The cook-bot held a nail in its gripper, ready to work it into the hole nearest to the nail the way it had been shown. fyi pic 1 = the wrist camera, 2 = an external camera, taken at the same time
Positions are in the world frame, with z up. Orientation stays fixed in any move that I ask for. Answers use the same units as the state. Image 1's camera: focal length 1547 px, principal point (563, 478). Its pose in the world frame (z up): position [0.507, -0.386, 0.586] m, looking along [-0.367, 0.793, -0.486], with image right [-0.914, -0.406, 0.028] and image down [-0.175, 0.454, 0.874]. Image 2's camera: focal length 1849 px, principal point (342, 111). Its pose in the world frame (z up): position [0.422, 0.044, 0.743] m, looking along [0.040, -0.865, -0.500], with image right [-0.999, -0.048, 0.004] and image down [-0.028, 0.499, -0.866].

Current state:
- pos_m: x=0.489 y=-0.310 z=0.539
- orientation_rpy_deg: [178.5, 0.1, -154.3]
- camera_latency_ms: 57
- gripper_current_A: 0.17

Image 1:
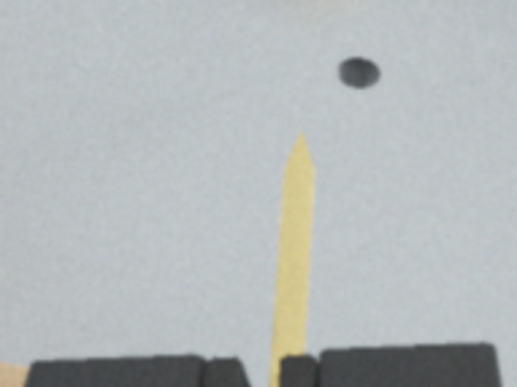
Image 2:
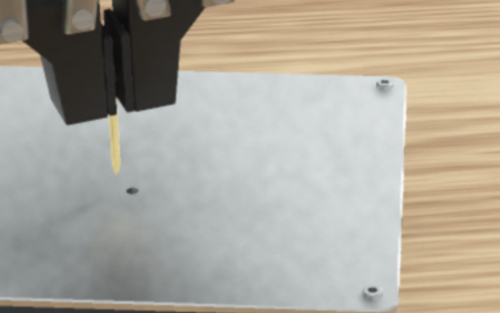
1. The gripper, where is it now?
x=0.489 y=-0.310 z=0.539

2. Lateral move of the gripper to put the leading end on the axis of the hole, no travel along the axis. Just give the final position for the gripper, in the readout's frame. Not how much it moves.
x=0.486 y=-0.311 z=0.539

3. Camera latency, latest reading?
57 ms
